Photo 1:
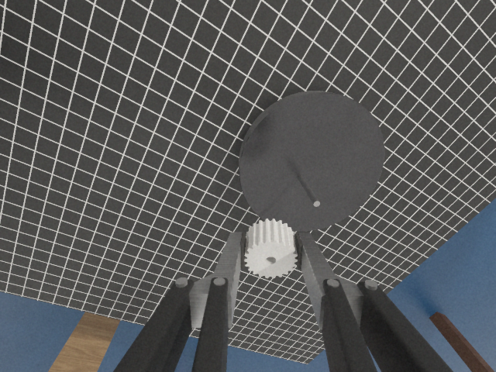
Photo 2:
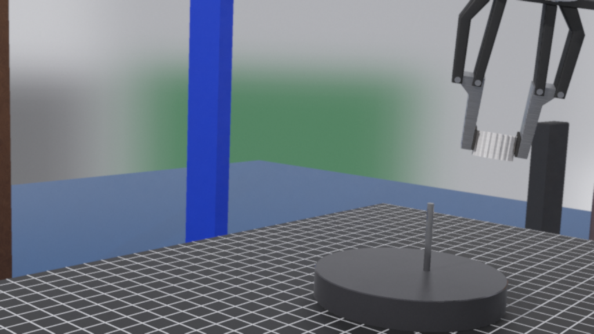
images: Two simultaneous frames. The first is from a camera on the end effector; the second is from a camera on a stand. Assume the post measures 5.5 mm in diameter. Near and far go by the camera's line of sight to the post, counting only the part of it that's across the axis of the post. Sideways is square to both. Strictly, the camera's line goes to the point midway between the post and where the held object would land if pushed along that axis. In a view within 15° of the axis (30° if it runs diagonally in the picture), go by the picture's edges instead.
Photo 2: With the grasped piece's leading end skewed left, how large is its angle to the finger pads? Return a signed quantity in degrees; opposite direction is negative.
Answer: 0
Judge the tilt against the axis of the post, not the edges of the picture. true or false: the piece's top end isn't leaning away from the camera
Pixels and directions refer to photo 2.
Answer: false
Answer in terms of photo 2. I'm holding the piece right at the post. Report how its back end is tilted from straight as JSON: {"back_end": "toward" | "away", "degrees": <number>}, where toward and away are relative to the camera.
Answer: {"back_end": "away", "degrees": 4}
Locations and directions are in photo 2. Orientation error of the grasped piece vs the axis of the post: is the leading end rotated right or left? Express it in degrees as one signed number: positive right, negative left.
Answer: -6
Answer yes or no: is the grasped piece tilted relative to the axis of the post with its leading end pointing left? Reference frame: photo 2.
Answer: Yes
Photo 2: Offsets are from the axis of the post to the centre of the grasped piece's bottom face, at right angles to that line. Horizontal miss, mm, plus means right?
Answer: 45 mm
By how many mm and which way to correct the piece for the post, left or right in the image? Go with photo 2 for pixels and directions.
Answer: 45 mm left
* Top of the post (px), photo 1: (316, 203)
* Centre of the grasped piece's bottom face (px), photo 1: (269, 237)
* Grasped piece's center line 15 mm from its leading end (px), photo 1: (270, 254)
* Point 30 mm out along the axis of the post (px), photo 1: (330, 225)
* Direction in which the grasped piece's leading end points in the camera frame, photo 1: [0.01, -0.51, 0.86]
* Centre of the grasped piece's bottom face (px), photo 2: (492, 157)
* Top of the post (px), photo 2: (430, 203)
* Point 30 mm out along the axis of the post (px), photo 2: (433, 166)
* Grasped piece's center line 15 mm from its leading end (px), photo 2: (495, 138)
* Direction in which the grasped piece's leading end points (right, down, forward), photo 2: [-0.15, 0.98, 0.08]
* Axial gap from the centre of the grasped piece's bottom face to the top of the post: 39 mm
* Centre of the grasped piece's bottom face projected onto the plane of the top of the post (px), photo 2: (488, 207)
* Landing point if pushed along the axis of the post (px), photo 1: (263, 206)
